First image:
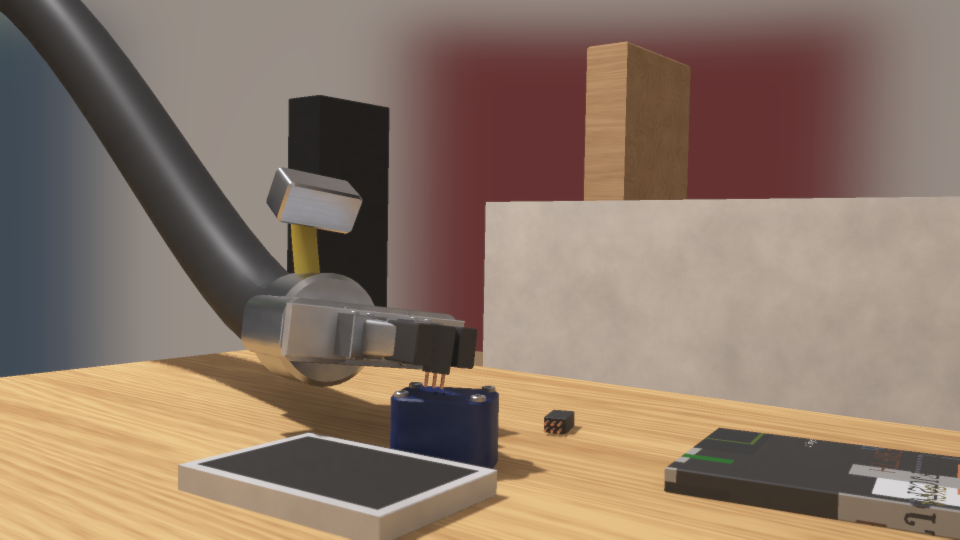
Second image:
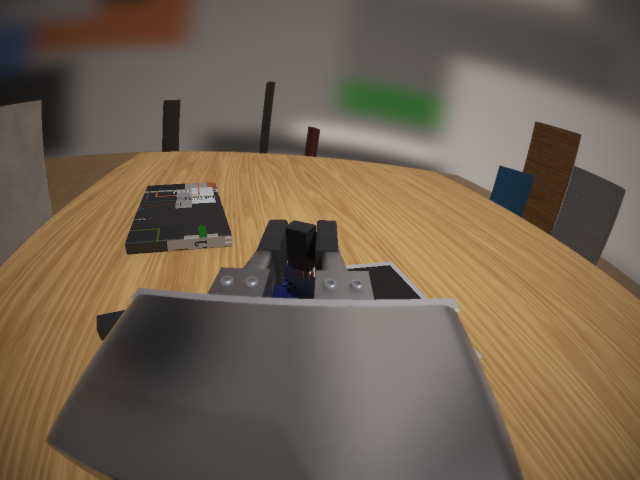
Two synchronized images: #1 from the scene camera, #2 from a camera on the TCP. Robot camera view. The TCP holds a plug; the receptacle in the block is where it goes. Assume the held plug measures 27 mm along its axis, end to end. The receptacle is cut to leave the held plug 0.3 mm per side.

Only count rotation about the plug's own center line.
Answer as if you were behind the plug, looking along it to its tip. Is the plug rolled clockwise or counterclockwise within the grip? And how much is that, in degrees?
29° clockwise
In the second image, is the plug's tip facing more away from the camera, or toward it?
away
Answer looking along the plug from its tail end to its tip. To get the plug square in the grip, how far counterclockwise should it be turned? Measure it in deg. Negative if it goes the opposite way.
+29
